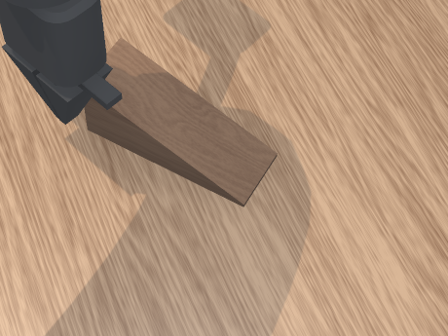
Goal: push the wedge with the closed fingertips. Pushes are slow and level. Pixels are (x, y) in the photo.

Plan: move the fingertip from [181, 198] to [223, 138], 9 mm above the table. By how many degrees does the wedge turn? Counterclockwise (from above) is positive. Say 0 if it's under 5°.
34
